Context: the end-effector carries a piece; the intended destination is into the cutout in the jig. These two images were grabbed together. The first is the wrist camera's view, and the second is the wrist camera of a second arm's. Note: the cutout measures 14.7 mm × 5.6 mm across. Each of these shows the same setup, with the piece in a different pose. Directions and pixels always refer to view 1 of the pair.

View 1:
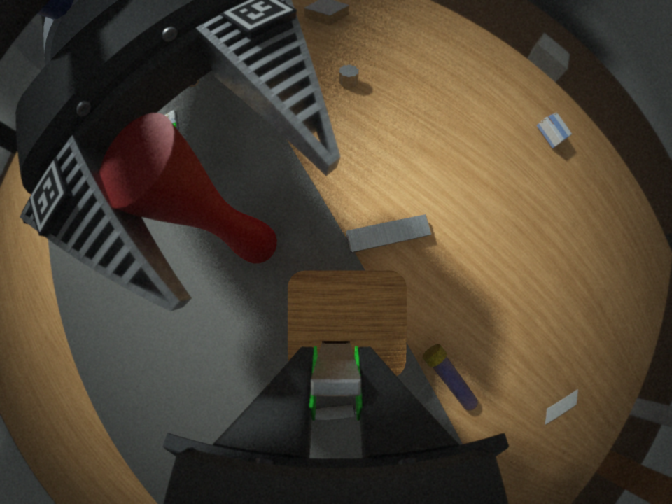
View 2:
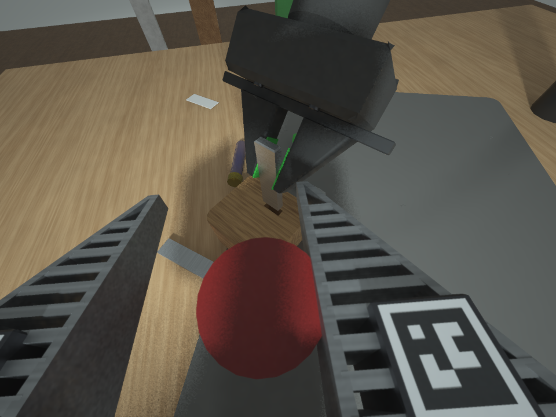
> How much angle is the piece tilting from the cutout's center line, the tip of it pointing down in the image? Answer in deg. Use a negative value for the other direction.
0.0
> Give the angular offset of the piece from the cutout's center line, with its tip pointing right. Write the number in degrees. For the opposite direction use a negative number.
0.0
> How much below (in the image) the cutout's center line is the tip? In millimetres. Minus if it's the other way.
0.0
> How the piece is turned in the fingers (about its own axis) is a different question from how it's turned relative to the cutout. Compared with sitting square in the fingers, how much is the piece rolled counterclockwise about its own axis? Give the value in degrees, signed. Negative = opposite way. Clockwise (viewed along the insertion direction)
0.0
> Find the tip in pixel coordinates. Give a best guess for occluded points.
[335, 348]
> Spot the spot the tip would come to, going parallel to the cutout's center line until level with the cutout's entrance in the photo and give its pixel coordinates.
[335, 346]
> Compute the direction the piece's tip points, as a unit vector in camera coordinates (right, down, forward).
[0.00, 0.15, 0.99]

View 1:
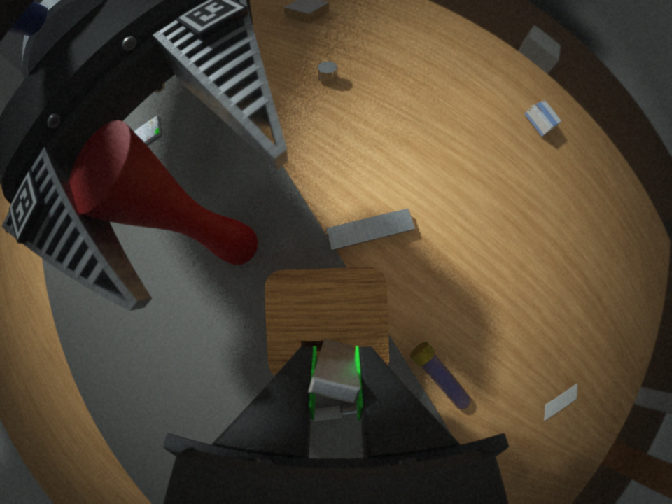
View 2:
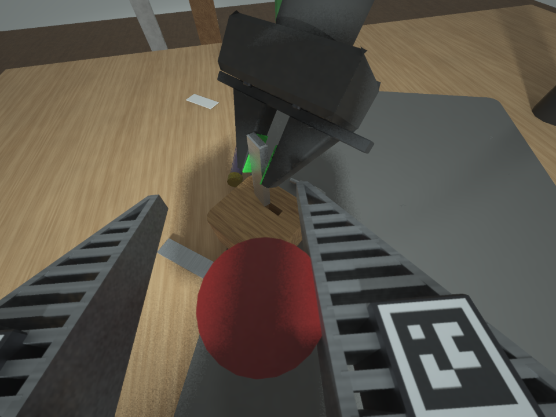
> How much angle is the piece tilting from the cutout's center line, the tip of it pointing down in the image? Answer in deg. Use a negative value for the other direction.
-1.9
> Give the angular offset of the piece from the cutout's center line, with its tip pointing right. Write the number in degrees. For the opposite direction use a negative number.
1.1
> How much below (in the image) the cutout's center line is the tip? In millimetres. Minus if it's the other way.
-0.3
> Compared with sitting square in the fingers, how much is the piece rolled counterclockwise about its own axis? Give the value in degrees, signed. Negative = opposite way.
-14.5
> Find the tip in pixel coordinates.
[337, 346]
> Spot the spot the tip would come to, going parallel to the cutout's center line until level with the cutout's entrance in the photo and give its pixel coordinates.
[337, 345]
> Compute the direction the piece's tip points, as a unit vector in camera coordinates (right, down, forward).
[0.02, 0.12, 0.99]

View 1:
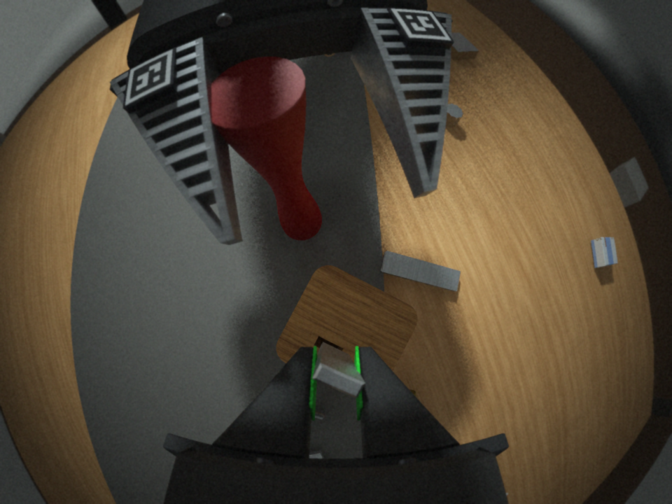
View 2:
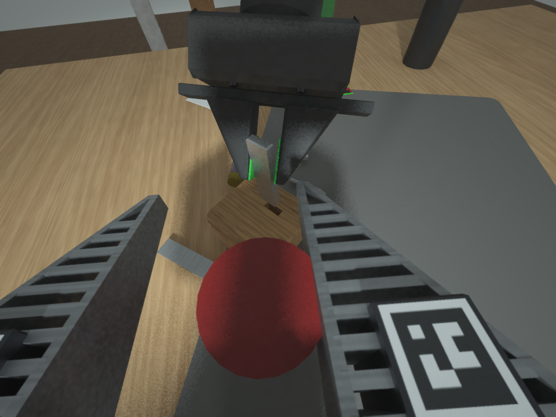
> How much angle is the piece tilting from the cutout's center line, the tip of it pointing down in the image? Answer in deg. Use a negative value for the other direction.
3.1
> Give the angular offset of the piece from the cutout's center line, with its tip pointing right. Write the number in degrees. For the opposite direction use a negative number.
-1.4
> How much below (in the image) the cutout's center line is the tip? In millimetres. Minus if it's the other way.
1.5
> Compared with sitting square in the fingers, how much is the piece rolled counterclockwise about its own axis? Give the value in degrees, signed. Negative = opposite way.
-26.3
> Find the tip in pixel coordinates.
[333, 352]
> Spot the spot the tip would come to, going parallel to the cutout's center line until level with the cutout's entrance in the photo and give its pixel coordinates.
[333, 349]
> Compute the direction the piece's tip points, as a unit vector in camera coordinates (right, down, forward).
[-0.04, 0.23, 0.97]

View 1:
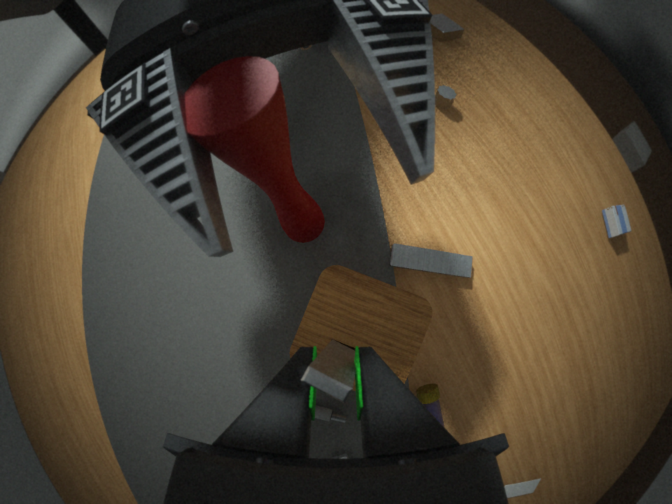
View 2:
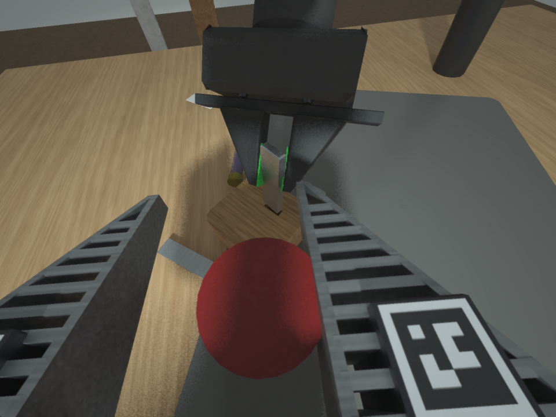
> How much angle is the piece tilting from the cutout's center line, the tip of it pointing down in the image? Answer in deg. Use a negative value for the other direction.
1.0
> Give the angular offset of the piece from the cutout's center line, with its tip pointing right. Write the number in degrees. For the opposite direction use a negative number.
3.4
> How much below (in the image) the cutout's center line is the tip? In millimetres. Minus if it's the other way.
-0.1
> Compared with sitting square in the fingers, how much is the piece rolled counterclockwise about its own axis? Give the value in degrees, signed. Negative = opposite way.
-27.2
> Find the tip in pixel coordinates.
[343, 350]
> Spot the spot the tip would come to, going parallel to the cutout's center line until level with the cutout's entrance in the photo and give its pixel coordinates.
[343, 348]
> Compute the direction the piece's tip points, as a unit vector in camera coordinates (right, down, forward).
[0.11, 0.18, 0.98]

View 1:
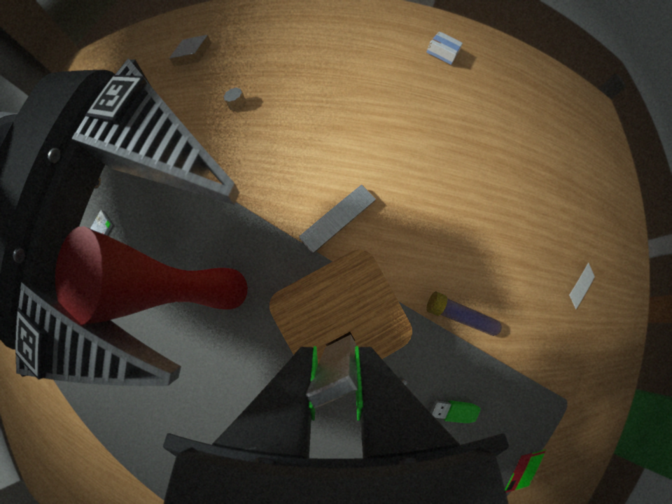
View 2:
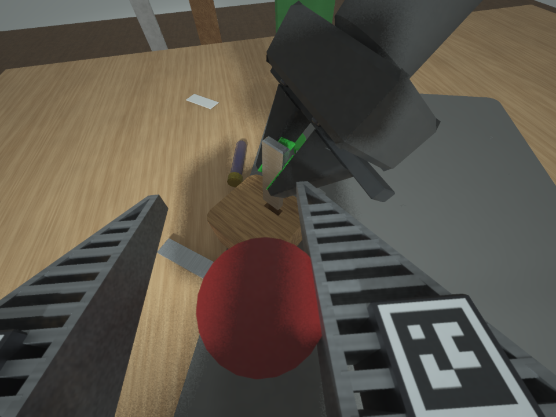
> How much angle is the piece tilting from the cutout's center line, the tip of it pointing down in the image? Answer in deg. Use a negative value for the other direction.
-3.4
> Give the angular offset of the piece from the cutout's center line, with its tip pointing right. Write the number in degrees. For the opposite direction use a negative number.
3.7
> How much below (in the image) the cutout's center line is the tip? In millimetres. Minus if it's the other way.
0.0
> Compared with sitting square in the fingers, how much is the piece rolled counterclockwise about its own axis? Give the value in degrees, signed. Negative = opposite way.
28.5
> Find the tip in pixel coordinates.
[340, 345]
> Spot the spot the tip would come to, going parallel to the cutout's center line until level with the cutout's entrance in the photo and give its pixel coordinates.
[340, 342]
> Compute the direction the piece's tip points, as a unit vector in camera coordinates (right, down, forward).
[0.06, 0.09, 0.99]

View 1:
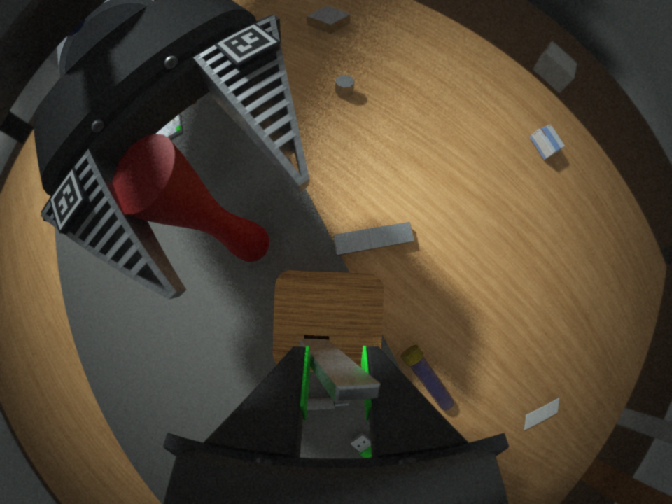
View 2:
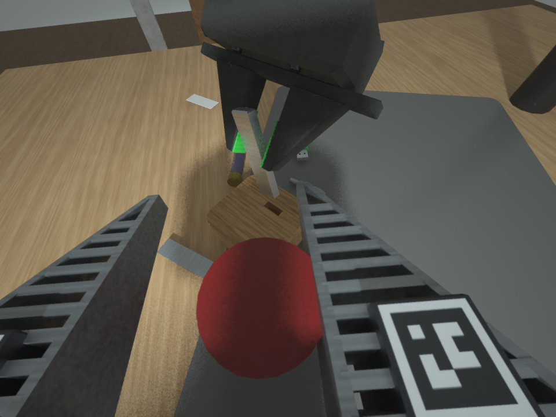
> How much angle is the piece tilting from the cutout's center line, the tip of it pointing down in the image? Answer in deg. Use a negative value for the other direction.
-5.1
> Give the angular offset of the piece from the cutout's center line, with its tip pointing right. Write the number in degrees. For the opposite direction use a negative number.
-18.4
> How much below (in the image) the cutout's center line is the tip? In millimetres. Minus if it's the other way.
-1.9
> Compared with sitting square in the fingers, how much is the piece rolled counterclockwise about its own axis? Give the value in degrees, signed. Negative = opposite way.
-6.8
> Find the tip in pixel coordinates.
[313, 343]
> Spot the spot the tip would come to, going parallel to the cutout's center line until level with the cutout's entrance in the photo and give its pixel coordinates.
[316, 337]
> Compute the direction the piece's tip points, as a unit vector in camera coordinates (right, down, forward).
[-0.32, 0.06, 0.95]
